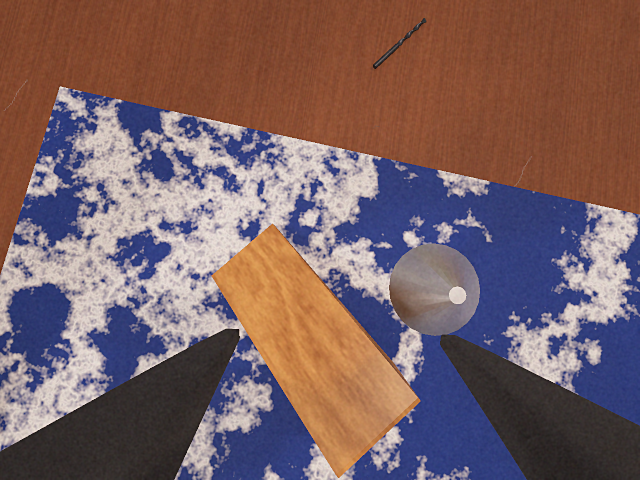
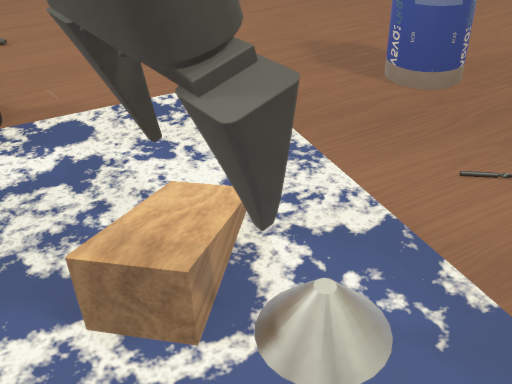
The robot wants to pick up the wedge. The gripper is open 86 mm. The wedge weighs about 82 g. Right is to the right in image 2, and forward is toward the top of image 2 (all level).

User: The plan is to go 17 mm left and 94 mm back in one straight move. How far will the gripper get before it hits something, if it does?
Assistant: All the way
